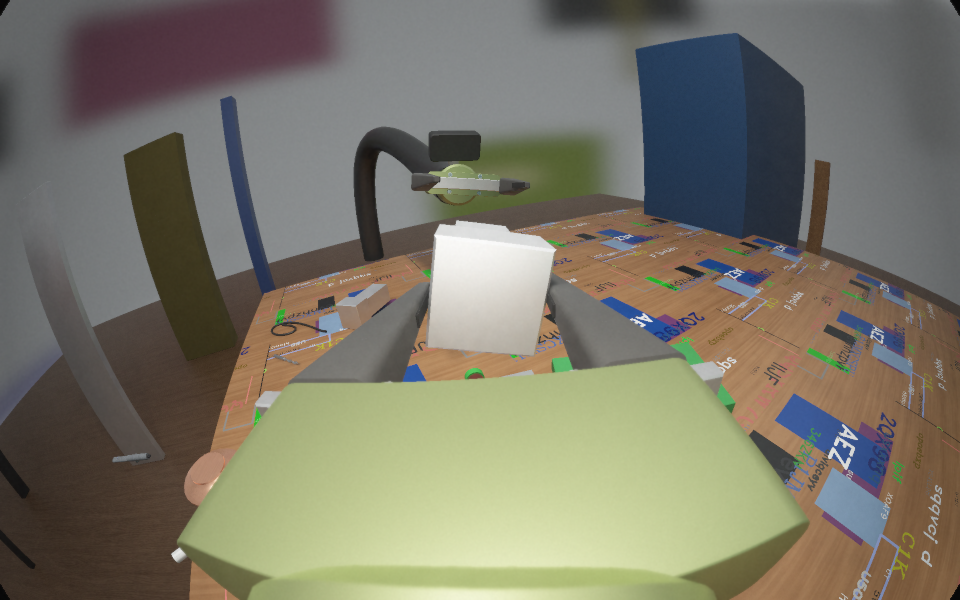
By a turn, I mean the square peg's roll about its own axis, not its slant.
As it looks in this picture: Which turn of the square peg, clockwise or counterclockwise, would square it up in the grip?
counterclockwise
